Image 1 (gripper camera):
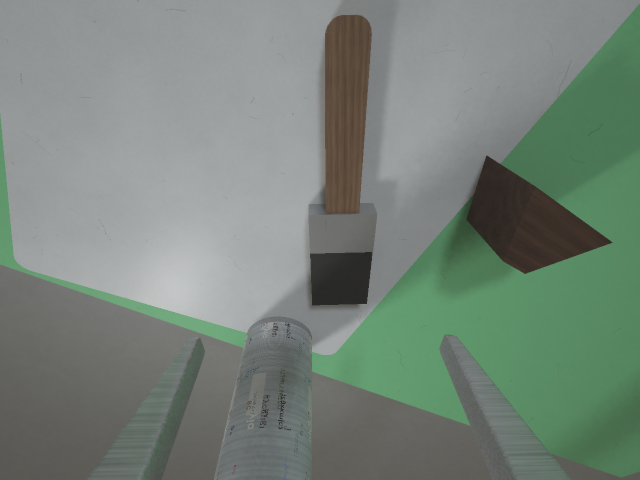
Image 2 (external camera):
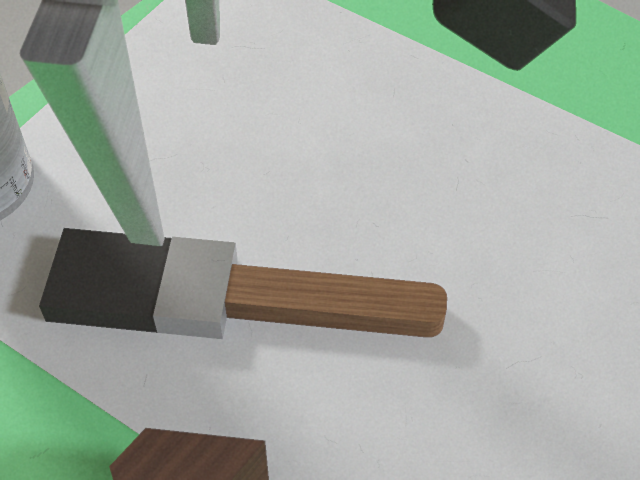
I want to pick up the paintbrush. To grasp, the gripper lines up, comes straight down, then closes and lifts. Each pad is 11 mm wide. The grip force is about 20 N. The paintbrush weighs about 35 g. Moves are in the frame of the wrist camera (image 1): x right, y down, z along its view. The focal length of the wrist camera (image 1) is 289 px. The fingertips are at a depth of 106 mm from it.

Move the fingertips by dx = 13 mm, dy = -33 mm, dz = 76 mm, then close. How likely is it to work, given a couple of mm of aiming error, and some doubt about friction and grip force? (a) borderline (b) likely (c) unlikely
b

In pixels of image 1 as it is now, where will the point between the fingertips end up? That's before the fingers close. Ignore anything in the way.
(342, 247)

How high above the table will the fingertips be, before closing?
2 mm

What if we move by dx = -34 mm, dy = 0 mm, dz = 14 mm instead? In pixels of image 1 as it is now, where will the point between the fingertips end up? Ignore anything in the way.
(240, 331)

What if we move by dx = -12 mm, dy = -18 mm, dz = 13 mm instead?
(294, 288)

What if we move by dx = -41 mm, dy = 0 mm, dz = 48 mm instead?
(245, 311)
